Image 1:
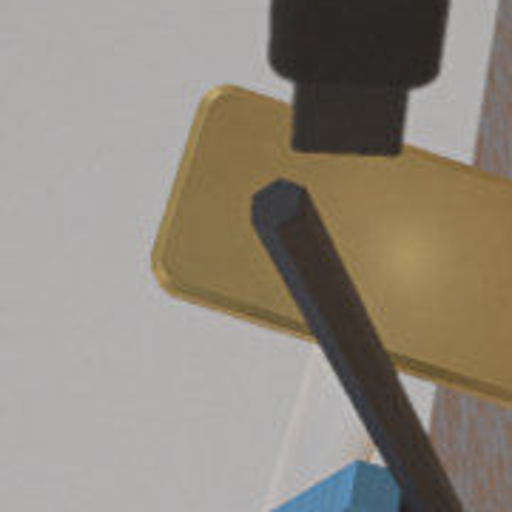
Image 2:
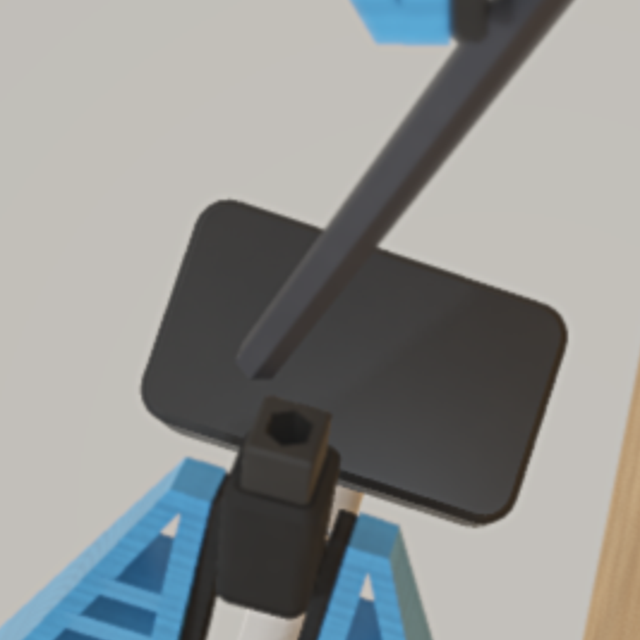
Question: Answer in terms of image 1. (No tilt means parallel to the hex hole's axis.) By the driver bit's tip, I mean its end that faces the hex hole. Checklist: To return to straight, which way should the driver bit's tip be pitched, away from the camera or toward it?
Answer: The tip should be pitched 10° away from the camera.
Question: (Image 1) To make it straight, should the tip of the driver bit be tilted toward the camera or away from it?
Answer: The tip should be tilted 10° away from the camera.
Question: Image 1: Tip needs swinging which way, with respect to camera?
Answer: Away from the camera.
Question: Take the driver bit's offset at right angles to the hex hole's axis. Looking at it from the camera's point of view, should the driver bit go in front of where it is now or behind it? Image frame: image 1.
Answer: behind
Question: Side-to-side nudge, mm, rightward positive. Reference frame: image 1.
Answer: 3.7 mm
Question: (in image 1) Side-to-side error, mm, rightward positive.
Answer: -3.7 mm
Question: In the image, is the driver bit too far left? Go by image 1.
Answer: Yes
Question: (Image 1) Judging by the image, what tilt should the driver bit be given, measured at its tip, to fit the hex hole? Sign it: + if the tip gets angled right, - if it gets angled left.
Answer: 18°
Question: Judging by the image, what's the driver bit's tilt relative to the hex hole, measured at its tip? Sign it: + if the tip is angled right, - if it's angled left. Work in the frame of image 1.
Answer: -18°
